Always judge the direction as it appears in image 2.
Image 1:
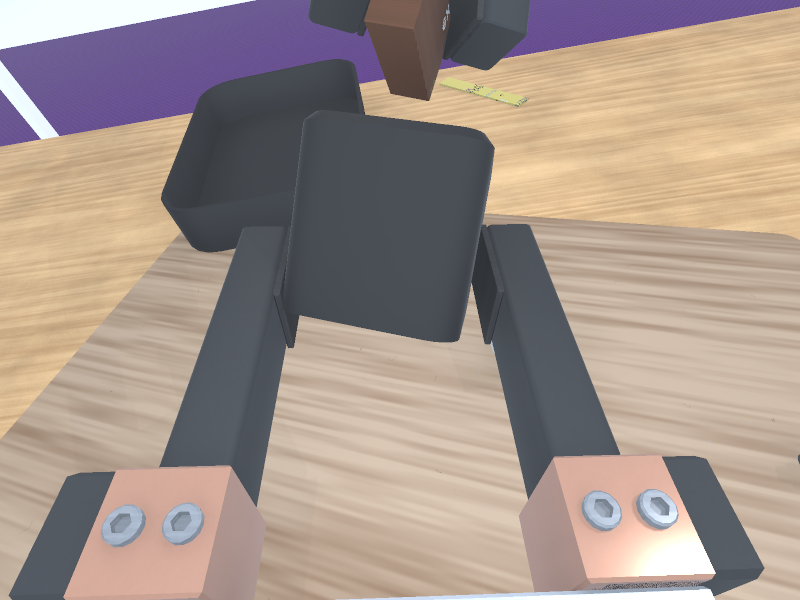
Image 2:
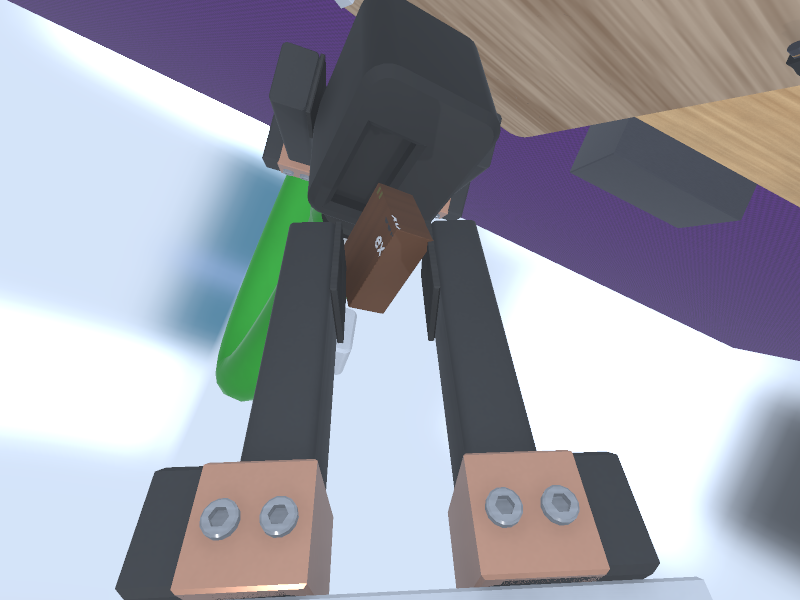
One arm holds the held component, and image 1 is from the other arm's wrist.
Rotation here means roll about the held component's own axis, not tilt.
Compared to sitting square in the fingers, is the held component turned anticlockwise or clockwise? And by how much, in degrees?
29 deg clockwise
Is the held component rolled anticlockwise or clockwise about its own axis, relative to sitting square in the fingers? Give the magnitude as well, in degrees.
29 deg clockwise
